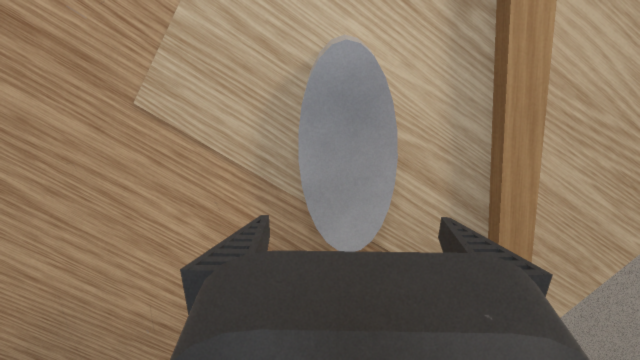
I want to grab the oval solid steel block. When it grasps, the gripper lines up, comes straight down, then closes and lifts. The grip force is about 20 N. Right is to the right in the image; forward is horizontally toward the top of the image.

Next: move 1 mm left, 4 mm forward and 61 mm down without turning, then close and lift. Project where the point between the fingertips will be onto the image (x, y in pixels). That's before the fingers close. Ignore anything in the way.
[346, 158]

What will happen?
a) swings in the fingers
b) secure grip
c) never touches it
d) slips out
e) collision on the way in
c
